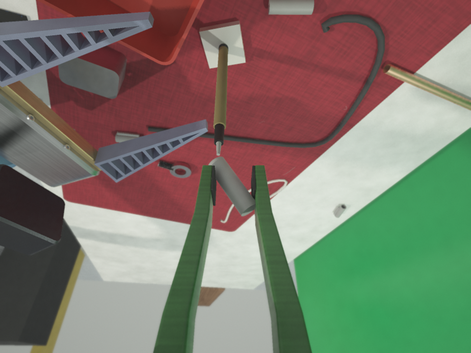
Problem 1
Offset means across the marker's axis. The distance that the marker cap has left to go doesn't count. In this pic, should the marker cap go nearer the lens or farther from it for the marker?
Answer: Farther
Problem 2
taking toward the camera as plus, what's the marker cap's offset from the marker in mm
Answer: +6 mm
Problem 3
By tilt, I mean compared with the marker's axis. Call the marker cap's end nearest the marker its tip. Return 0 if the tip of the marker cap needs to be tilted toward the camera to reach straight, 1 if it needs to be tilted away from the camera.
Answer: 1
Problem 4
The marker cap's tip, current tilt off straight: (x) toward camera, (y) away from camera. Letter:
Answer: x
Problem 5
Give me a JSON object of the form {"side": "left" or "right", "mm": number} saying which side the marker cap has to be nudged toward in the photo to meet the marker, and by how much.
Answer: {"side": "right", "mm": 1}
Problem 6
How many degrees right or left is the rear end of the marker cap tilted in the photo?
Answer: 34.0° right.
